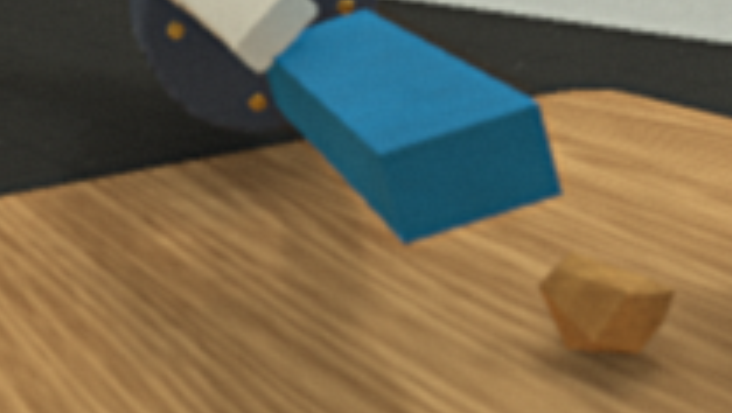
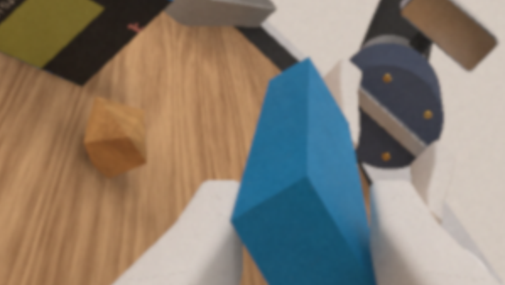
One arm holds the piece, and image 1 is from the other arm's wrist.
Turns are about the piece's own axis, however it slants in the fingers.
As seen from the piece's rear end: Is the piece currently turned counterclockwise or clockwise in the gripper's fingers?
counterclockwise
